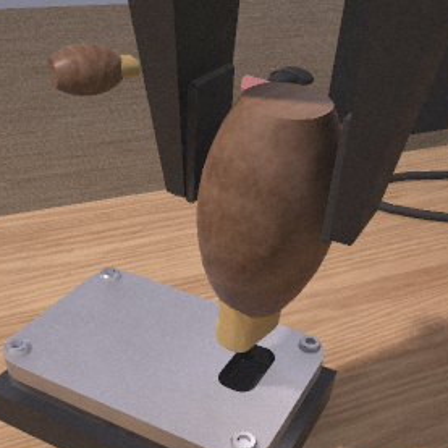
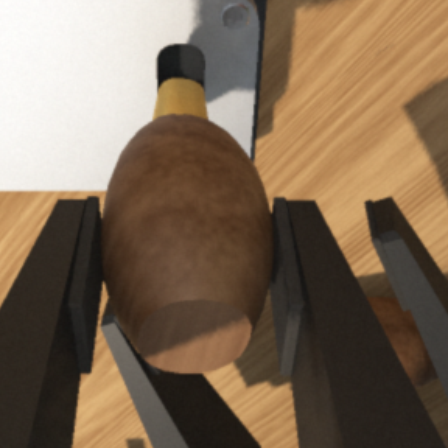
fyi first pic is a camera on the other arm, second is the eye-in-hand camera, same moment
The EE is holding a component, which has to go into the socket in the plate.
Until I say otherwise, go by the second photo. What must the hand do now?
Swing the component's rear end 4° left, pivoting on its tip. Roll it 11° counterclockwise, as seen from its rear end. Move the component 0.1 cm right. Then guide it straight in.
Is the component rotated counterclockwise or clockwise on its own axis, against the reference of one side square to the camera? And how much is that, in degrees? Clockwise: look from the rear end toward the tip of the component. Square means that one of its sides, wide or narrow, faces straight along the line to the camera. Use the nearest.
Clockwise, 15°
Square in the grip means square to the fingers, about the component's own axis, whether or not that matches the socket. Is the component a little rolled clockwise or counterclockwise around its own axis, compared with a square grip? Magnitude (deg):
Clockwise, 11°
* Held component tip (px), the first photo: [247, 330]
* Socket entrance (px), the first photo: [247, 367]
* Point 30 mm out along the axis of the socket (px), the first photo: [258, 273]
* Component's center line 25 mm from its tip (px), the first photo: [261, 248]
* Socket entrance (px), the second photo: [180, 84]
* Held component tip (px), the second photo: [175, 115]
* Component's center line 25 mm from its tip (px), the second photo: [182, 193]
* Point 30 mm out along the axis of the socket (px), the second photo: [179, 164]
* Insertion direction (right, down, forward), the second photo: [0.01, -0.59, 0.81]
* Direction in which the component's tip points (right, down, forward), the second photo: [-0.05, -0.62, 0.79]
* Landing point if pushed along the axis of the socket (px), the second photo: [176, 85]
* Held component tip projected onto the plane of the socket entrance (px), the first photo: [243, 366]
